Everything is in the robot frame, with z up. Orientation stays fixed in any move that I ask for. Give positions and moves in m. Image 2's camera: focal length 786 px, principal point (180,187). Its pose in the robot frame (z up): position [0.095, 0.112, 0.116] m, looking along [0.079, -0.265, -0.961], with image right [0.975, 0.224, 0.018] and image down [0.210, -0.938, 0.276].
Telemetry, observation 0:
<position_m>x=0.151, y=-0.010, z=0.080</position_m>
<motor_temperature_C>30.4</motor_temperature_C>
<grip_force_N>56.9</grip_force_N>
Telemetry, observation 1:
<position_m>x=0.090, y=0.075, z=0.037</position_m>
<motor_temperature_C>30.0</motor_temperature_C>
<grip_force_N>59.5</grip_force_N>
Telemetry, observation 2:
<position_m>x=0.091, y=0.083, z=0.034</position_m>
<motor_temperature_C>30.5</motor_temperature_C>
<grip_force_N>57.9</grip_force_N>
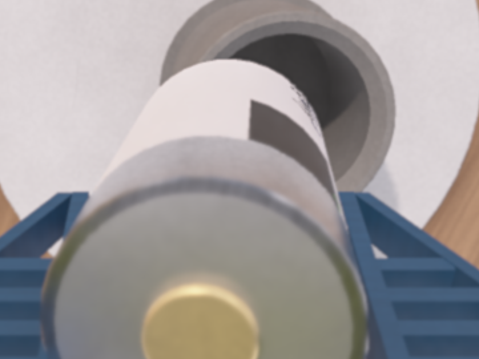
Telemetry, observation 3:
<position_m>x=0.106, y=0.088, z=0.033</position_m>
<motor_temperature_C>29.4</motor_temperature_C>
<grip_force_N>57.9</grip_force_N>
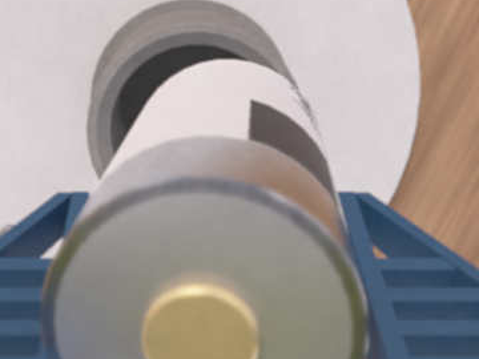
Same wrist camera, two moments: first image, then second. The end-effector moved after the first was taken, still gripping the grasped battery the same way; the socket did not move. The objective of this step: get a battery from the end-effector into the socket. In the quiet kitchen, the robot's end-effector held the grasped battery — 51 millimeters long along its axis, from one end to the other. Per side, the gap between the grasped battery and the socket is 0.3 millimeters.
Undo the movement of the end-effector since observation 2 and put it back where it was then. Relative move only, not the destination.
x=-0.015, y=-0.005, z=0.001

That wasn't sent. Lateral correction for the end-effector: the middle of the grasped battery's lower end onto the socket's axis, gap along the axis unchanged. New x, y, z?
x=0.102, y=0.087, z=0.033
